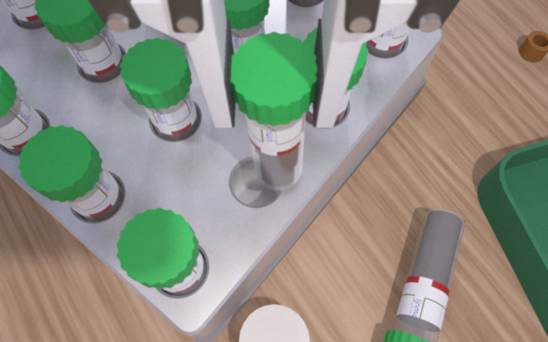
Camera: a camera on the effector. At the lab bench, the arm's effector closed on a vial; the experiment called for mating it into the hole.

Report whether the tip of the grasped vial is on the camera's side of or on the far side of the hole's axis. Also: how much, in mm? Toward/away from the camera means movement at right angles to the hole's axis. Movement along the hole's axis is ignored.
far side, 4 mm
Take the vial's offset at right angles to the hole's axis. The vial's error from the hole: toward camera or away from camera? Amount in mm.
Away from camera, 4 mm.
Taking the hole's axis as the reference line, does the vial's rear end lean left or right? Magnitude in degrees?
left, 1°
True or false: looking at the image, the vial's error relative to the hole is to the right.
True
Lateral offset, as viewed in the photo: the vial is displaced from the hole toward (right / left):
Right
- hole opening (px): (256, 181)
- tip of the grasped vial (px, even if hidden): (278, 169)
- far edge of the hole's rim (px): (255, 158)
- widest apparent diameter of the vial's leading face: 42 px
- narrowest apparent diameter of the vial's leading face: 39 px
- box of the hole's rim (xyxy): [231, 158, 281, 205]
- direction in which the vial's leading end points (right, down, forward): [0.03, 0.37, 0.93]
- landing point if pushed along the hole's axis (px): (278, 171)
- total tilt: 2°
